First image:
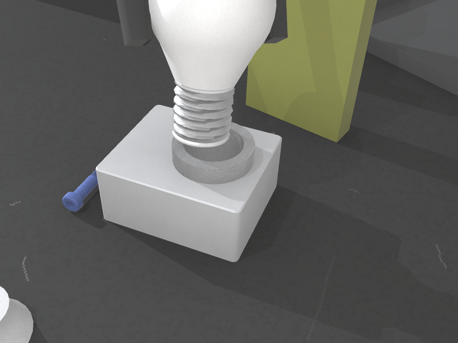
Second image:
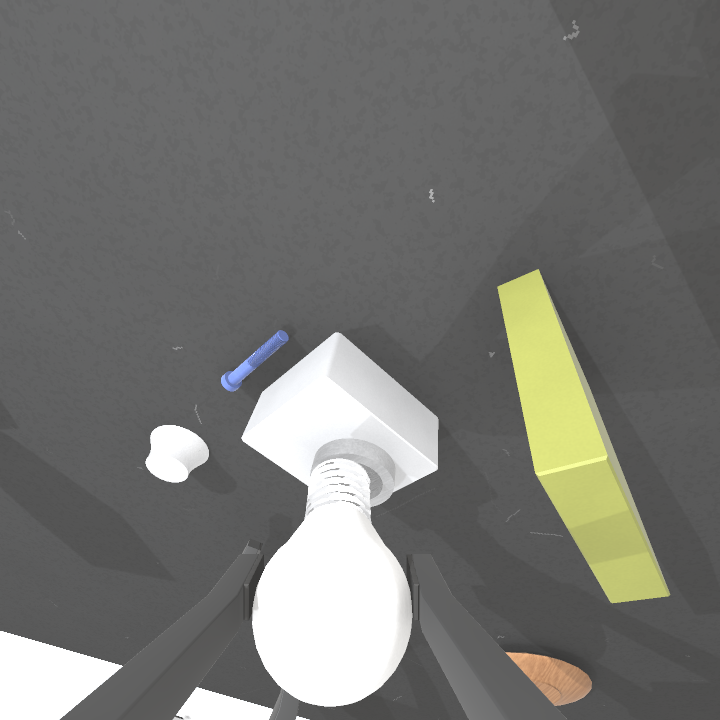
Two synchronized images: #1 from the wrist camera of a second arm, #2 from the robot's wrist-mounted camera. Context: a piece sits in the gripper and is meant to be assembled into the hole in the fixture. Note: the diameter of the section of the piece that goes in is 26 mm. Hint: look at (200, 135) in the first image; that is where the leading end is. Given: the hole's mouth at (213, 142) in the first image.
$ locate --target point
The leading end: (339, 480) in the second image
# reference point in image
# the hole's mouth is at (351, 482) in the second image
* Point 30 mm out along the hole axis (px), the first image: (214, 82)
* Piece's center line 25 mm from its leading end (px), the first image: (205, 81)
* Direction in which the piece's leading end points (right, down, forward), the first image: [-0.10, 0.87, 0.49]
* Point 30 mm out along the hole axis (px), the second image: (340, 546)
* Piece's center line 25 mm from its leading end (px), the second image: (337, 527)
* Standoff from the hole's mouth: 2.4 mm
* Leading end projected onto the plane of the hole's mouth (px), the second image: (340, 475)
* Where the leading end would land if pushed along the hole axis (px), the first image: (200, 139)
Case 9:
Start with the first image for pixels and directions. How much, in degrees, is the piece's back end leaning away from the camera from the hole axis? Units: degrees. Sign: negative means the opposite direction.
+10
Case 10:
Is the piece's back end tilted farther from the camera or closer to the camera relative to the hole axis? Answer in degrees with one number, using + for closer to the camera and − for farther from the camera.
-10
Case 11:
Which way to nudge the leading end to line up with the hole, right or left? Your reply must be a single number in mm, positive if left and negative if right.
-5.7
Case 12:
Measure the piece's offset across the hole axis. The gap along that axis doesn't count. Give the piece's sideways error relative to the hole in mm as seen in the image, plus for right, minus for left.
-5.7 mm
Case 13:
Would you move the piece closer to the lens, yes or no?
Yes
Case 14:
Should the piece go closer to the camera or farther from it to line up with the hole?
Closer
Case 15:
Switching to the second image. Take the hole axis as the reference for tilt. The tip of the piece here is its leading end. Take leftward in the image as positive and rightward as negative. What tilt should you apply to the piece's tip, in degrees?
-6°
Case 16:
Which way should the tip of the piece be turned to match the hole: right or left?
Right
